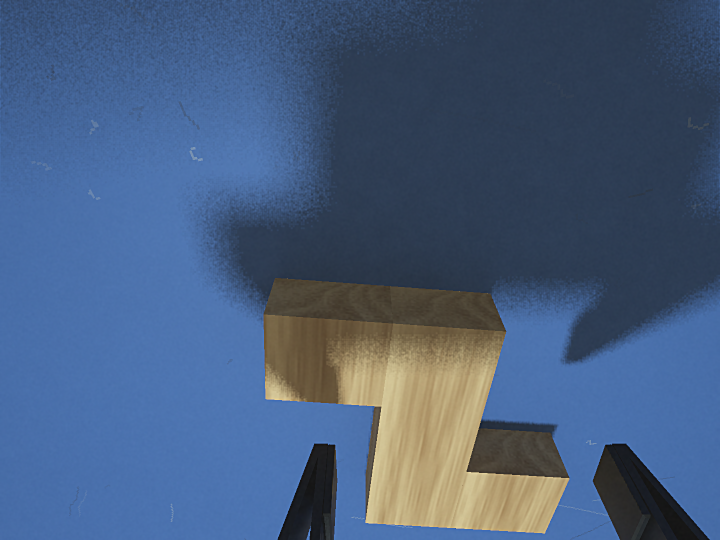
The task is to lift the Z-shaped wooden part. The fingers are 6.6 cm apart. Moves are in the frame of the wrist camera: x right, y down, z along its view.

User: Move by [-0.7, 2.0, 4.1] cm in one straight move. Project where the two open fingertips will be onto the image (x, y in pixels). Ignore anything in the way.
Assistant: [320, 472] and [516, 472]

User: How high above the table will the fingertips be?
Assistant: 1.0 cm

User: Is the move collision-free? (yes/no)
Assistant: no
